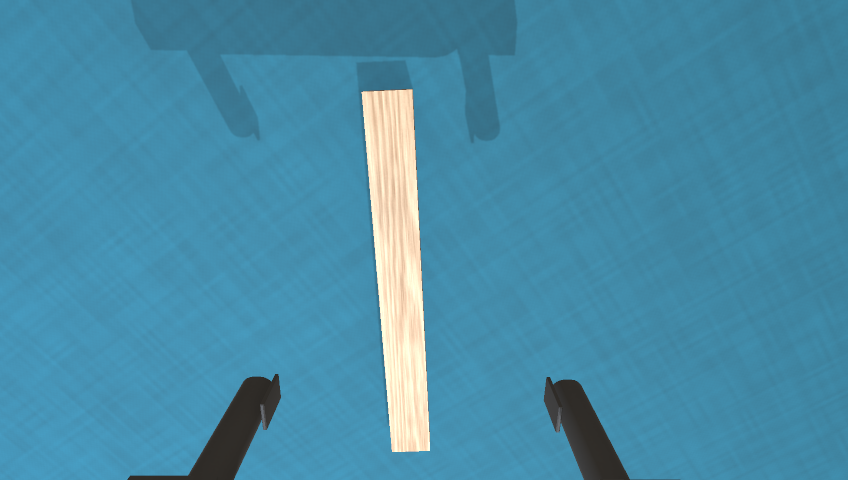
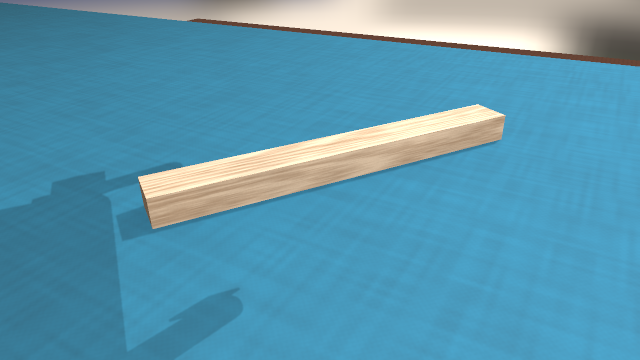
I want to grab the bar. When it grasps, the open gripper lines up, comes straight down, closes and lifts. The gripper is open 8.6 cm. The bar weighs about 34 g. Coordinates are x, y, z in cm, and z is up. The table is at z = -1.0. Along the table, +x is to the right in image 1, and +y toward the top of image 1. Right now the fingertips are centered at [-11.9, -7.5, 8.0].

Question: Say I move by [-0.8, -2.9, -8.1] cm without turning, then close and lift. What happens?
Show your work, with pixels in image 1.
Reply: Open fingertips: [317, 332] and [485, 334]
Their height above the table: 0.9 cm
Way in: clear.
The fingers overlap it by 0.5 cm from their tips.
Width at the pads: 2.0 cm
Once gripped, the pads press on it head-on.
Weight: about 34 g
Center of mass: [401, 290], 2.4 cm horizontally from the middle of where it's gripped
The pads can hold that.
Answer: It's held firmly, and lifts cleanly.
